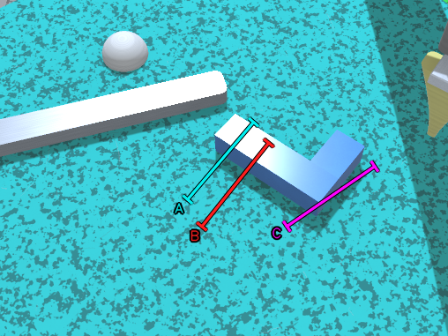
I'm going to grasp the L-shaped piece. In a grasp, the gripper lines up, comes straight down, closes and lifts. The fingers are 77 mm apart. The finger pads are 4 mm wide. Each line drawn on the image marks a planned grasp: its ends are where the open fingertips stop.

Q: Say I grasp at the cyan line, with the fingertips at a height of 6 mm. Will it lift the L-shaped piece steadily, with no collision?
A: Yes.
